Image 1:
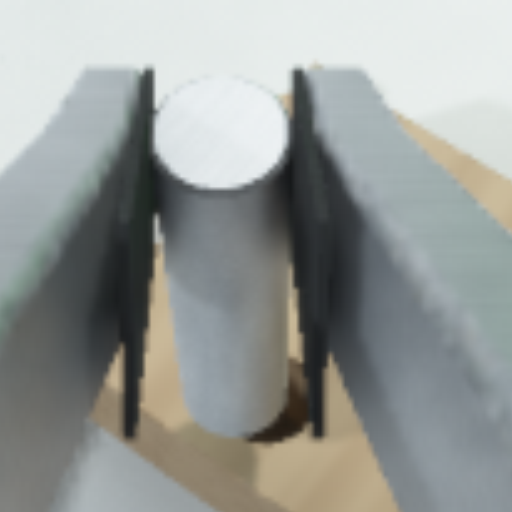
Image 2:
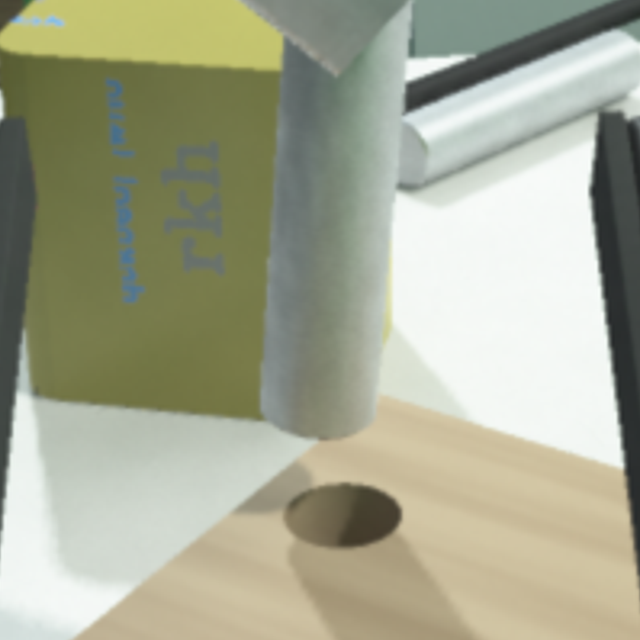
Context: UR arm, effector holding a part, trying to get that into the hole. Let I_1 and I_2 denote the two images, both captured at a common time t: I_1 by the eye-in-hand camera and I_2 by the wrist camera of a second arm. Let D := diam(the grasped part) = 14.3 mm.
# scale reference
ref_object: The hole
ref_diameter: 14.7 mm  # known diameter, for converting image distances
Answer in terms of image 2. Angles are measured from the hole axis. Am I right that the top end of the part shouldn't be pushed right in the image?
Yes

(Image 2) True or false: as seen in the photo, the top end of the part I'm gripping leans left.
False

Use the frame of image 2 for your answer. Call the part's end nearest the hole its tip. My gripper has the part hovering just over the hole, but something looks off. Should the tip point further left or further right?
Further right.

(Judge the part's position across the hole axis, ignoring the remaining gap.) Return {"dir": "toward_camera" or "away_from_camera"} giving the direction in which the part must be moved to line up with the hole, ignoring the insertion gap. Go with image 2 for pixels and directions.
{"dir": "toward_camera"}

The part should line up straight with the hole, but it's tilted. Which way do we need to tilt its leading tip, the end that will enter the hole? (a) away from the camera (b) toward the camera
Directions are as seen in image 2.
a

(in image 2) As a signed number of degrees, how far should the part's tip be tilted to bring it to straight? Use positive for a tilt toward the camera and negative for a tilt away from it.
-2°

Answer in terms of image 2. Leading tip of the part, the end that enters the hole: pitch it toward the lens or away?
Away

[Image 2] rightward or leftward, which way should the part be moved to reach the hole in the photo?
rightward

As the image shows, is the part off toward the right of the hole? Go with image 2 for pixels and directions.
No

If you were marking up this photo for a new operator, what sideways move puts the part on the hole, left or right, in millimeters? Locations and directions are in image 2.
Right, 3 mm
